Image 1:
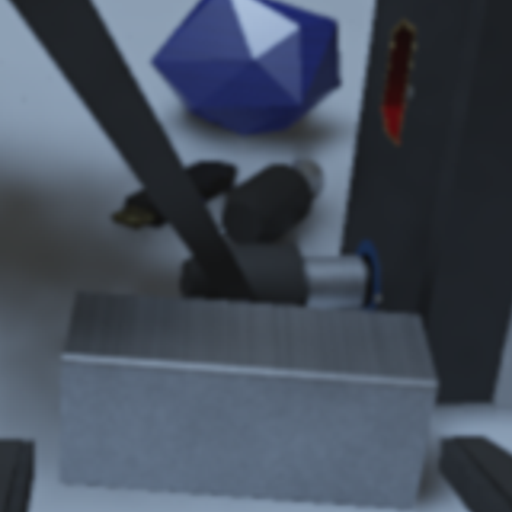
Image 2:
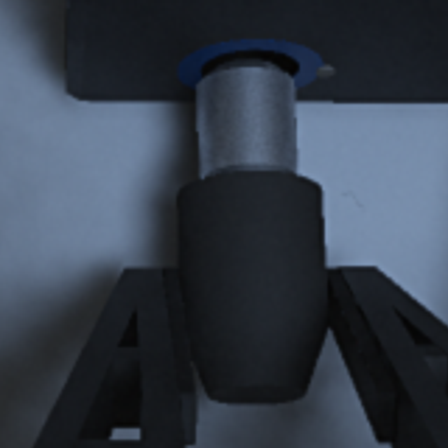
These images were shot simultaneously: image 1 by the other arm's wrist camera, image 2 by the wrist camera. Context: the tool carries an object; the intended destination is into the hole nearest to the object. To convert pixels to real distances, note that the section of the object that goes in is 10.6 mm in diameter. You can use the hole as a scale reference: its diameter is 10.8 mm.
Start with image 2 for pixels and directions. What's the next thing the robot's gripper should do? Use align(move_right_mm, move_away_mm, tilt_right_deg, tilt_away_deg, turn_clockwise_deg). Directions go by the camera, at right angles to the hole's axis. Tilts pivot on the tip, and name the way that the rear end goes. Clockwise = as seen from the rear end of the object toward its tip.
align(0.5, -0.7, 0, 0, 0)
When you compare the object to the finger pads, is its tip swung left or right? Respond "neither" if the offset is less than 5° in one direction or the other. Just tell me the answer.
neither
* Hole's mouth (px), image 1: [366, 280]
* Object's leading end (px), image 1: [364, 282]
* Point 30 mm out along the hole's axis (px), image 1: [215, 282]
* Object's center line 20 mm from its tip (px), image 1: [264, 284]
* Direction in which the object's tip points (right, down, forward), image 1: [0.99, -0.03, 0.13]
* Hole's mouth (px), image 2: [250, 69]
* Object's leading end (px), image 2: [245, 73]
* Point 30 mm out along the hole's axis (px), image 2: [259, 338]
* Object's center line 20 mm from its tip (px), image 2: [251, 248]
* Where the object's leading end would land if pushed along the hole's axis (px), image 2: [245, 71]
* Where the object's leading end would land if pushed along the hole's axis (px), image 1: [364, 282]
